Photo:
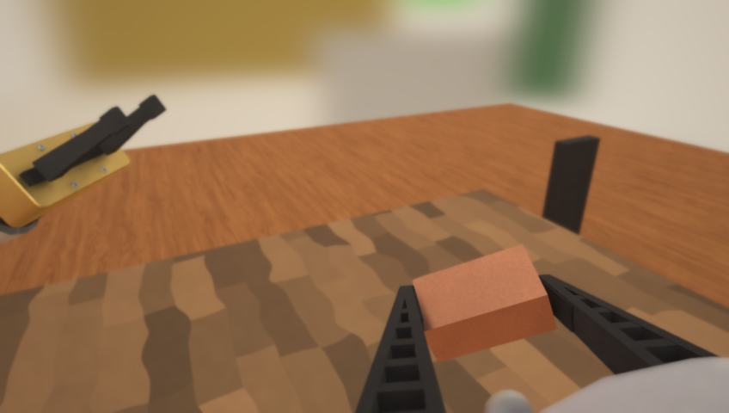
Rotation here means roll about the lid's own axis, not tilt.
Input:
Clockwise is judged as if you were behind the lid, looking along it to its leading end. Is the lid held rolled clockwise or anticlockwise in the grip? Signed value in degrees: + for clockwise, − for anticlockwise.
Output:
-19
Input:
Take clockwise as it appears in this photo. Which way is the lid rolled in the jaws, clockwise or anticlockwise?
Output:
anticlockwise
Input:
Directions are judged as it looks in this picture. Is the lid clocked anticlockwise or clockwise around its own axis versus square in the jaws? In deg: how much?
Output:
anticlockwise, 19°
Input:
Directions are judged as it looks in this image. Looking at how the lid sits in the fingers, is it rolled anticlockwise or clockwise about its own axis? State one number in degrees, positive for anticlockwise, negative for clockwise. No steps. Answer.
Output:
19
